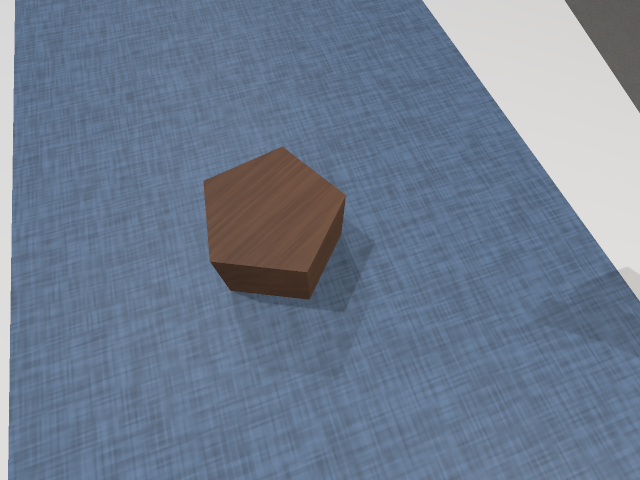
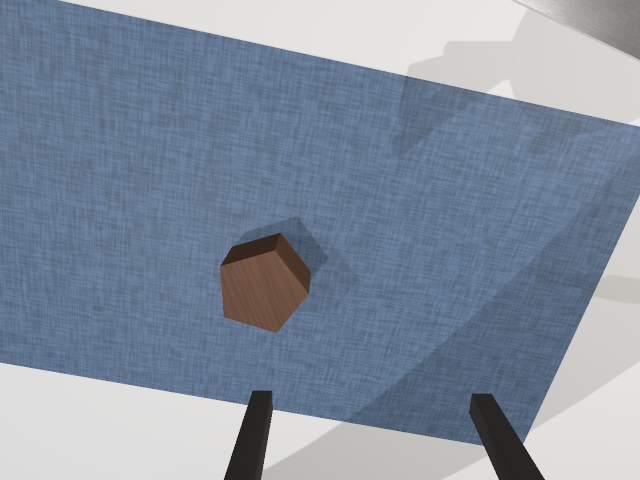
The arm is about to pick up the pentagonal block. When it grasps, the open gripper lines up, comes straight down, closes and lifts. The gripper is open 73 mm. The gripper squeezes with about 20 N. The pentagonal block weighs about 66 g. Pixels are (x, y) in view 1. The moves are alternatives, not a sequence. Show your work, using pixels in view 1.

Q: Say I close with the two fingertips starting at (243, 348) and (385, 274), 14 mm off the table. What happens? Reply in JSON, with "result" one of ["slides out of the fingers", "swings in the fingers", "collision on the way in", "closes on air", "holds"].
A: Way in: clear.
Between the pads: nothing. They close 5 mm to the side of it.
Answer: {"result": "closes on air"}

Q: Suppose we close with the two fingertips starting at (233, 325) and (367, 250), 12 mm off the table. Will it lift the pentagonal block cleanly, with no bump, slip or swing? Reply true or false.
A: Way in: clear.
The fingers overlap it by 27 mm from their tips.
They meet a corner or a slope.
That's too steep for friction to hold.
Answer: false
